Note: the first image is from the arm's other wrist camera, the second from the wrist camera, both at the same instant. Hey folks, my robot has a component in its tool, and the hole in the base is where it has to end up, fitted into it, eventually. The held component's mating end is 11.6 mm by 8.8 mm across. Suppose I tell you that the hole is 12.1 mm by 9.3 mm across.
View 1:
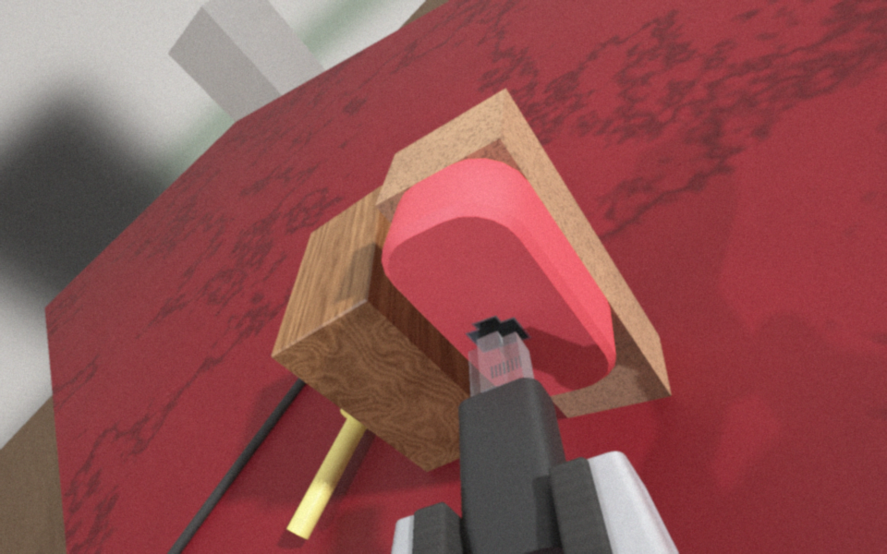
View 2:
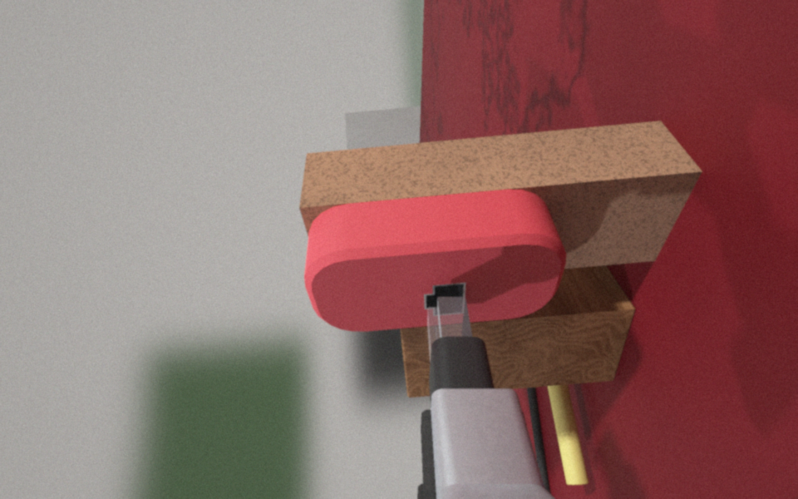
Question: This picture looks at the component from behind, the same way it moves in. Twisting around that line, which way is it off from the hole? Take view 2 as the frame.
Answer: Clockwise.
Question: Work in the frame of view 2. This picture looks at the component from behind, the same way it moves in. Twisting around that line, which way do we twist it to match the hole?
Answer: Counterclockwise.
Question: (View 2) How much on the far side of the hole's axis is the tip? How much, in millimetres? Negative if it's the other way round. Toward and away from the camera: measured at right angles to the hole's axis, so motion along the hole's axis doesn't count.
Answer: -0.7
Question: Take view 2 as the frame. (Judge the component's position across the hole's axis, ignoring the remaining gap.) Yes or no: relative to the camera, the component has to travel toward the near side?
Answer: No
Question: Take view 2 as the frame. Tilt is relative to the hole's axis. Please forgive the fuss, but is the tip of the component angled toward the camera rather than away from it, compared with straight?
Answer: No
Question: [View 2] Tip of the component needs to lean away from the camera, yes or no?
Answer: No
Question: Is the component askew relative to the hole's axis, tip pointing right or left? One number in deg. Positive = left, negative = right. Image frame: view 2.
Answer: -1.2
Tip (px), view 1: [498, 350]
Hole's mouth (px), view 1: [498, 335]
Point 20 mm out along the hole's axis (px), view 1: [491, 413]
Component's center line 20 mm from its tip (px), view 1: [507, 425]
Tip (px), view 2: [449, 314]
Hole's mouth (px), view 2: [448, 299]
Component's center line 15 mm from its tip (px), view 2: [456, 362]
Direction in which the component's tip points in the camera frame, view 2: [0.00, -0.59, 0.81]
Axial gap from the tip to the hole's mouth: 4.7 mm
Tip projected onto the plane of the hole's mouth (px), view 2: [447, 298]
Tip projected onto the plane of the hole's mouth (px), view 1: [499, 333]
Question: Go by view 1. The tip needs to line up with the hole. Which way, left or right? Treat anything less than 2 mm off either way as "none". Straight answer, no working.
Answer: none
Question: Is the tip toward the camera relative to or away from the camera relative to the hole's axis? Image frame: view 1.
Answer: Toward
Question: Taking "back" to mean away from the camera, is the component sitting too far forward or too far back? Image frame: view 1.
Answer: too far forward
